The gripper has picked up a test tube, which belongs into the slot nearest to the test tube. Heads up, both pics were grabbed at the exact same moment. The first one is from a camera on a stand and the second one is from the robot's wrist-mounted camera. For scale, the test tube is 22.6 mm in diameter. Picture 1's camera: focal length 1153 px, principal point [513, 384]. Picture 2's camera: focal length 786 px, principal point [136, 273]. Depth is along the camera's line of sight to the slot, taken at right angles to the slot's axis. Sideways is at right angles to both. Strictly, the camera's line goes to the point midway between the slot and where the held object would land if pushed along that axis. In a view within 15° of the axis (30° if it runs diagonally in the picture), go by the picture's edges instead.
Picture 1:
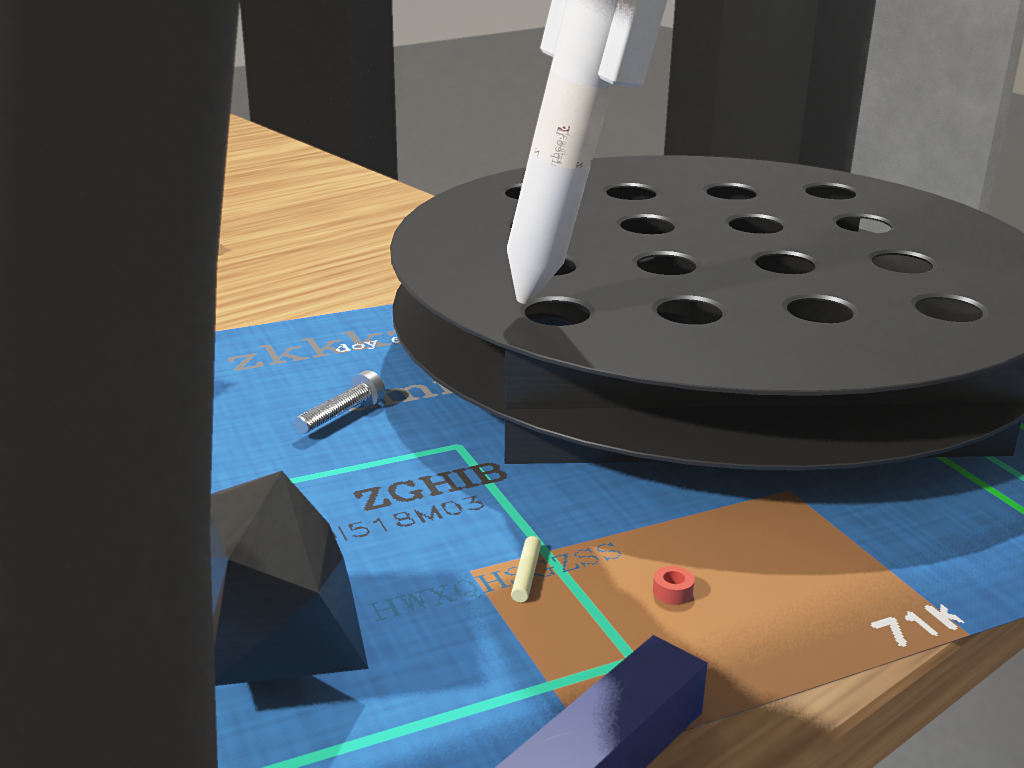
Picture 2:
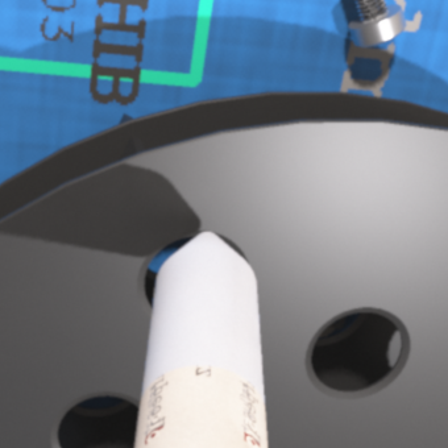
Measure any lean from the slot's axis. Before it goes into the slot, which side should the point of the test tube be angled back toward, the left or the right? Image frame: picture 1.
It should be angled back toward the right.

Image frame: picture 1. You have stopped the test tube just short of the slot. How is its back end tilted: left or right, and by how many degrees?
Right, 12°

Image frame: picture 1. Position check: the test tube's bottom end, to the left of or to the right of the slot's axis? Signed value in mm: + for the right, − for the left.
-13

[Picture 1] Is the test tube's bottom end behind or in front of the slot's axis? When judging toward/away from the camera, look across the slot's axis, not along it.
In front

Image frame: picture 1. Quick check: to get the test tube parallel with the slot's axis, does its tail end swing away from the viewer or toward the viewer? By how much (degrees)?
5° away

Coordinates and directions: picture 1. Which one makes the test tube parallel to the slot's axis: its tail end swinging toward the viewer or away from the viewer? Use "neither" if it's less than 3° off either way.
Away
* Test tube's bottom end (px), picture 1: [523, 300]
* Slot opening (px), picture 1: [557, 310]
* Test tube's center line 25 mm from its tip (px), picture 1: [538, 243]
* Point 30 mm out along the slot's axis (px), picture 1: [559, 239]
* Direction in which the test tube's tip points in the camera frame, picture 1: [-0.22, 0.83, 0.52]
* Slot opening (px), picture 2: [194, 283]
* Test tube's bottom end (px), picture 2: [207, 241]
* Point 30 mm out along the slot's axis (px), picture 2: [215, 342]
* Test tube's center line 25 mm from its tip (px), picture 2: [205, 300]
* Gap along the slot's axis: 7 mm
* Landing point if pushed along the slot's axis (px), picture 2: [202, 231]
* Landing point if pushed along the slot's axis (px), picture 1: [523, 316]

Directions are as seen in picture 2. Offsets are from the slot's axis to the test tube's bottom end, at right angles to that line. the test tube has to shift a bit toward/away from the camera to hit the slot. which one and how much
away, 13 mm
